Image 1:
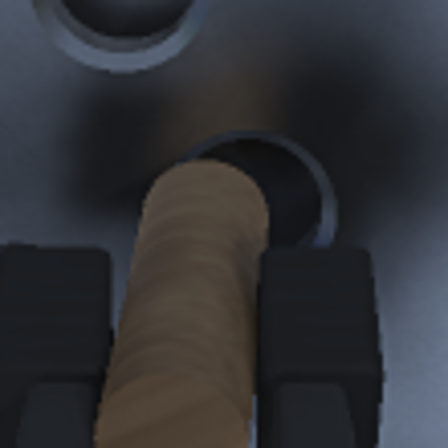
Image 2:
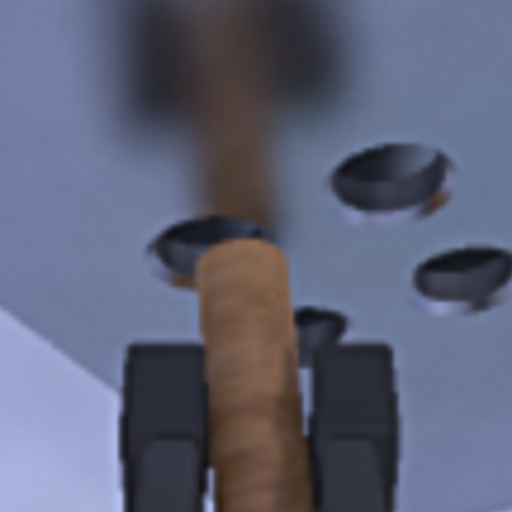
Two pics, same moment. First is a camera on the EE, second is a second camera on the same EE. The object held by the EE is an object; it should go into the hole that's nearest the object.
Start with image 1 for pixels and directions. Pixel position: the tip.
(205, 218)
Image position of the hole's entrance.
(248, 213)
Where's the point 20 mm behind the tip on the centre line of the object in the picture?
(190, 318)
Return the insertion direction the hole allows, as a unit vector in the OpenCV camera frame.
[0.07, -0.41, 0.91]
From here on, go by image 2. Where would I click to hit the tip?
(241, 267)
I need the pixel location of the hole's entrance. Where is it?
(210, 255)
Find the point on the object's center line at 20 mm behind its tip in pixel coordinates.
(254, 409)
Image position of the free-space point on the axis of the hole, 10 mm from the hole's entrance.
(215, 325)
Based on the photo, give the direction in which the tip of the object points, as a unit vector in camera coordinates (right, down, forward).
[-0.08, -0.85, 0.52]
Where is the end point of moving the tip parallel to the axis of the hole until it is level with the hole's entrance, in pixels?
(240, 254)
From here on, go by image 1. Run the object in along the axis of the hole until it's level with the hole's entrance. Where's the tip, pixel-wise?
(206, 210)
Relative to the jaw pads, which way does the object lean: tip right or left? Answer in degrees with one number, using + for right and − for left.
4
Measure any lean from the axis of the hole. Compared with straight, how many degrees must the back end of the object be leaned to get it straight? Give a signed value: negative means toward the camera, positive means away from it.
-3°
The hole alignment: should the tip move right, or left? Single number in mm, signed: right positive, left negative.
4
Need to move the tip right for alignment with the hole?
yes
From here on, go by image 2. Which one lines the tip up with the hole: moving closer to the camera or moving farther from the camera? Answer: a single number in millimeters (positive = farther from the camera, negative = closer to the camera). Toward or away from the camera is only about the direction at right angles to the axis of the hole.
0
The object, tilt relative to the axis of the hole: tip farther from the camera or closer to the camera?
farther
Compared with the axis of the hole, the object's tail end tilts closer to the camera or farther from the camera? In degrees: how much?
3° closer
